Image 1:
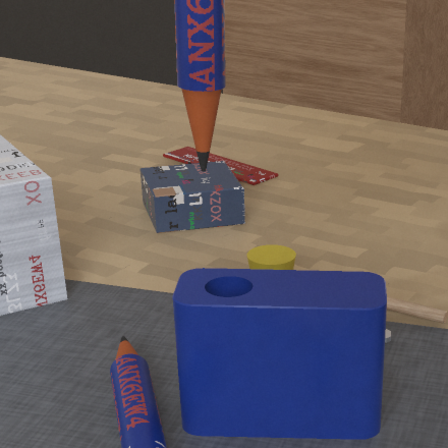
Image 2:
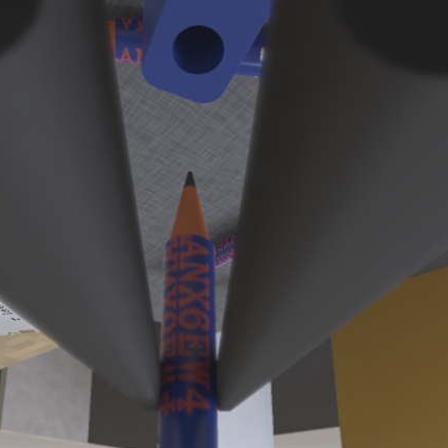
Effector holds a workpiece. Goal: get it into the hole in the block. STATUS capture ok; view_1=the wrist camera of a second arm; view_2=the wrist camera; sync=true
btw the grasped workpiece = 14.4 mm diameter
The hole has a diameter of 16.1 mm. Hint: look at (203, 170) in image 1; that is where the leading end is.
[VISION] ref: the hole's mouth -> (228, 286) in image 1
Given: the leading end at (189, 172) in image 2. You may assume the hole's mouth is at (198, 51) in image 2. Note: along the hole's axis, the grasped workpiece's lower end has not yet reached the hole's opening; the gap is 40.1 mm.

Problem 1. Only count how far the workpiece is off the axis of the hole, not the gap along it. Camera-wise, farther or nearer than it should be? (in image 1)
Farther
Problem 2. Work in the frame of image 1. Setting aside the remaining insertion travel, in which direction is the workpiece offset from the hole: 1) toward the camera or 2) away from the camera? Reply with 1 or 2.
2
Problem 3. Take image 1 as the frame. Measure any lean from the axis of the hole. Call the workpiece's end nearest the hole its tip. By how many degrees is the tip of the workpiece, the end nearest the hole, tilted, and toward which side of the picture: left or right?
2° to the left
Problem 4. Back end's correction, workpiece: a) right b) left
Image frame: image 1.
b
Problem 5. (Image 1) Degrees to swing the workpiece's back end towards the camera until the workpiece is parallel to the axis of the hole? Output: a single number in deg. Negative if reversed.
1
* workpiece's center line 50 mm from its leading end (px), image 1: (199, 3)
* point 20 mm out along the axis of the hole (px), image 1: (226, 230)
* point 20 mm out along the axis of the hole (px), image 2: (198, 102)
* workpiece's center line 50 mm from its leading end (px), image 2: (188, 327)
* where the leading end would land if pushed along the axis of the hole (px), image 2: (189, 68)
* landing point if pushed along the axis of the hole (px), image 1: (209, 286)
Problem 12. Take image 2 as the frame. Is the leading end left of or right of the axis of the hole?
left
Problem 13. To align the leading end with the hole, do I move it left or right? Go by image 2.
right
